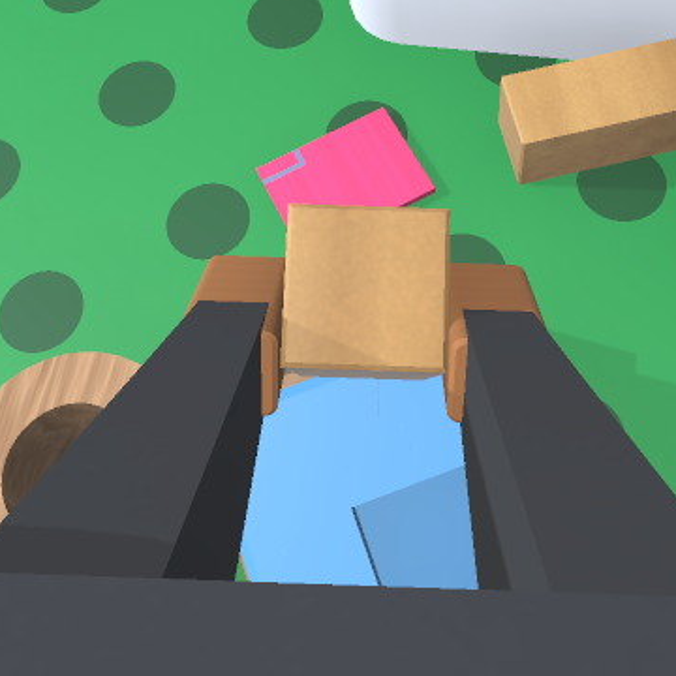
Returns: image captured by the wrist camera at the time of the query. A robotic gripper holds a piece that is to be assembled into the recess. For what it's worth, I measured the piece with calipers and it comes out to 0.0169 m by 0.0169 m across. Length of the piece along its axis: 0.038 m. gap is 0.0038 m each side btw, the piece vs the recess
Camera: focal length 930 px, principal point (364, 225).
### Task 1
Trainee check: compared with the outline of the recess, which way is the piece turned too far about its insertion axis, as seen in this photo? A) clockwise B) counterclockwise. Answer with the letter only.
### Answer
A
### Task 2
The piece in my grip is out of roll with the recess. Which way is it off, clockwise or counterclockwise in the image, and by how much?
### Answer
Clockwise, by 21.9°.
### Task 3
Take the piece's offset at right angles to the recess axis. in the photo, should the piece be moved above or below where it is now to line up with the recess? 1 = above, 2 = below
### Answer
2
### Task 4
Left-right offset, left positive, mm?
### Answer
14 mm
